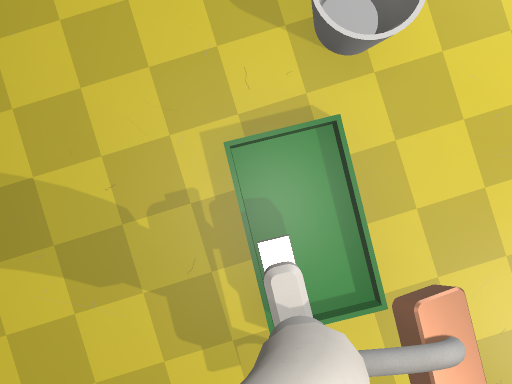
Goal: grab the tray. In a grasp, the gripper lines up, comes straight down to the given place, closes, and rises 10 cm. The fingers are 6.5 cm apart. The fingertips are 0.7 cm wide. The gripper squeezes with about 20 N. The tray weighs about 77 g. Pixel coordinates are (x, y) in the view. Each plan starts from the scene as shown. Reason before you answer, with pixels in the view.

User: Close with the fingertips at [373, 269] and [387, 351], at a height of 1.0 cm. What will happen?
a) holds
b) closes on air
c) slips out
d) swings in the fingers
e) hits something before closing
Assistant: Way in: a finger hits the tray at [374, 271].
Answer: e

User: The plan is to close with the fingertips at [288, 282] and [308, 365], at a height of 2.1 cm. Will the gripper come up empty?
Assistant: Way in: clear.
The fingers overlap it by 0.5 cm from their tips.
Width at the pads: 0.3 cm
Once gripped, the pads press on it head-on.
Weight: about 77 g
Center of mass: [303, 224], 7.8 cm horizontally from the middle of where it's gripped
The pads can hold that.
Answer: No

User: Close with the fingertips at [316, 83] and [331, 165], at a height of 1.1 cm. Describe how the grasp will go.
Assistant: Way in: the body of the gripper hits the cup at [318, 10].
Answer: The body of the gripper hits the cup on the way in.

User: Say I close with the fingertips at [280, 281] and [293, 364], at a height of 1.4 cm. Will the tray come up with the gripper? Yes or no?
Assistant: Way in: clear.
The fingers overlap it by 1.3 cm from their tips.
Width at the pads: 0.3 cm
Once gripped, the pads press on it head-on.
Weight: about 77 g
Center of mass: [303, 224], 8.1 cm horizontally from the middle of where it's gripped
The pads can hold that.
Answer: Yes

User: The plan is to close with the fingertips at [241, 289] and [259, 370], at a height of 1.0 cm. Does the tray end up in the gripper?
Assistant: Way in: clear.
Between the pads: nothing. They close 1.1 cm to the side of it.
Answer: No
